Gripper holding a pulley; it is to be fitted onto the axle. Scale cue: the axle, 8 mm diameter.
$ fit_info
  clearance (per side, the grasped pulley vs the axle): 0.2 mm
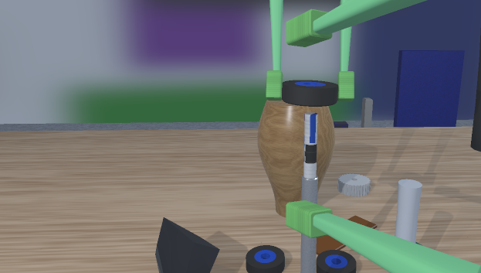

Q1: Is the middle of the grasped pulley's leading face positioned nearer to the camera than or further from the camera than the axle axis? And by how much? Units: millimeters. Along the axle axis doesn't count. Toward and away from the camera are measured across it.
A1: Hard to tell from this view: probably between 3.0 mm nearer and 10.0 mm further. I'd look again from closer, or from another side.

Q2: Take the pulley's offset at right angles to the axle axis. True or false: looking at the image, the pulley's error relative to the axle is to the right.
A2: False

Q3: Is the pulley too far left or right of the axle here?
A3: left

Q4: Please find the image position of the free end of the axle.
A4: (311, 113)

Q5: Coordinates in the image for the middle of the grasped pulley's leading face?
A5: (309, 101)

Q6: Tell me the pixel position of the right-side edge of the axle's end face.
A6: (317, 113)

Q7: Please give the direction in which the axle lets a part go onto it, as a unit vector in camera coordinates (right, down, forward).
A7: [0.00, 0.97, 0.23]

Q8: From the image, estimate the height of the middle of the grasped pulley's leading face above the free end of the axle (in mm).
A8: 7.6 mm

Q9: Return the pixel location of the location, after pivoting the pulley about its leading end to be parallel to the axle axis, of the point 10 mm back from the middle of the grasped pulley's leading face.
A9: (309, 84)

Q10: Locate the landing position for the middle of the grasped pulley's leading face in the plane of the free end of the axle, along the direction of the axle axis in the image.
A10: (309, 113)
